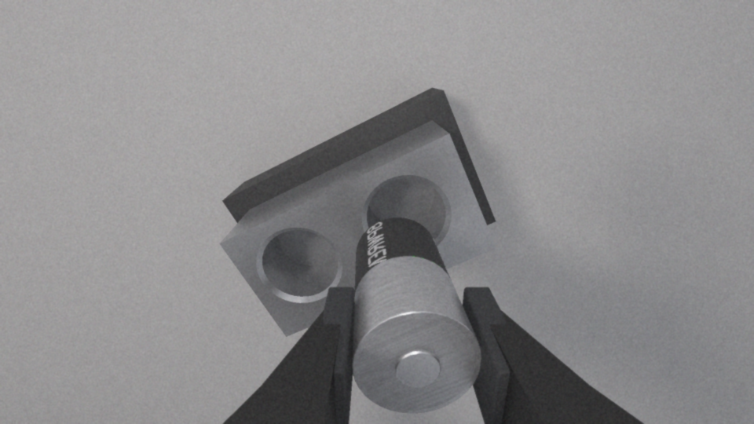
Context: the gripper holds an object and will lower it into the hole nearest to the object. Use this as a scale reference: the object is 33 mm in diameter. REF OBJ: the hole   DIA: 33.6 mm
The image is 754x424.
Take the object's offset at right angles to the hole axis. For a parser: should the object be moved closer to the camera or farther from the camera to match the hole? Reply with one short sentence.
It should be moved closer to the camera.
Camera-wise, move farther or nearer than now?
Nearer
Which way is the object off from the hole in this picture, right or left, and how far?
Left, 7.0 mm
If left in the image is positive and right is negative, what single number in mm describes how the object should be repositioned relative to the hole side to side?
-7.0 mm
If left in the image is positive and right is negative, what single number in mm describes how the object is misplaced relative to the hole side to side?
+7.0 mm
